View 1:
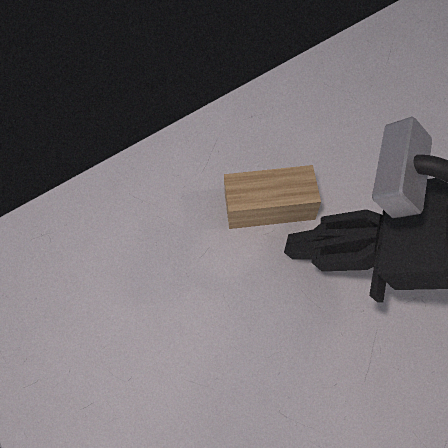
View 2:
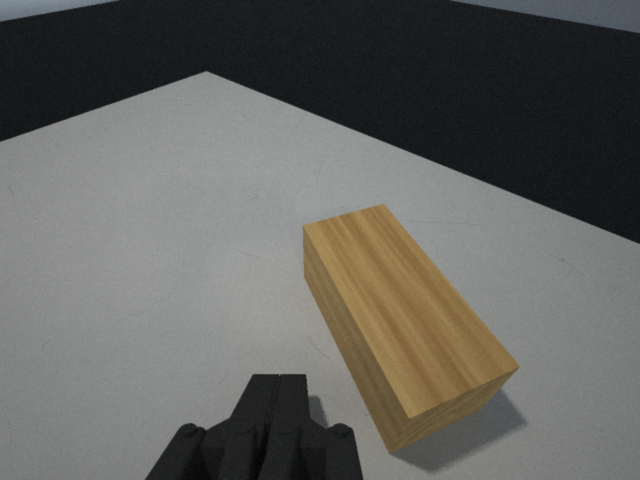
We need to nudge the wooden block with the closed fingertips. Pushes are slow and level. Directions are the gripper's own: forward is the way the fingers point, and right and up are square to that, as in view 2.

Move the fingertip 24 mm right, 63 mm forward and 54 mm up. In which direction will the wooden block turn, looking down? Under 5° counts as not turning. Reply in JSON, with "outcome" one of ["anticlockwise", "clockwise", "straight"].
{"outcome": "clockwise"}
